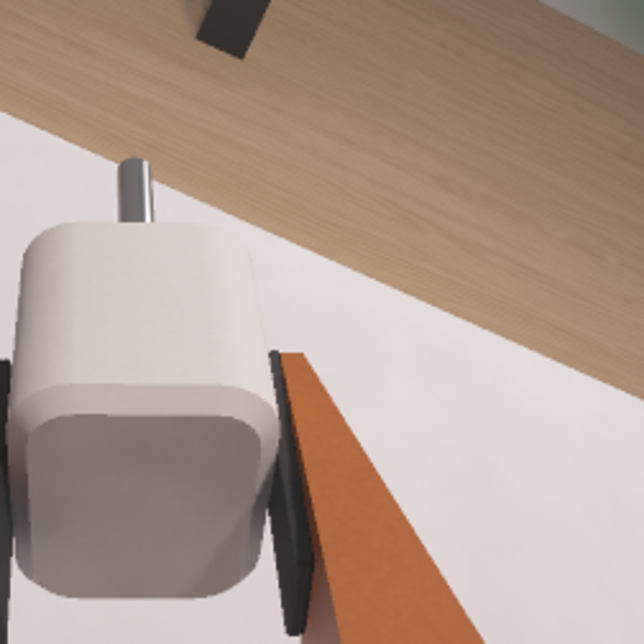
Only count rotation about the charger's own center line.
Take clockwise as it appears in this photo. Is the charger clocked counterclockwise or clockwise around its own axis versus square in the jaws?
Clockwise
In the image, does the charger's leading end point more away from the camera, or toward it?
Away
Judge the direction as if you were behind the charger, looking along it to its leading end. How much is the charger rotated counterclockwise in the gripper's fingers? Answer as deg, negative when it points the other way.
-3
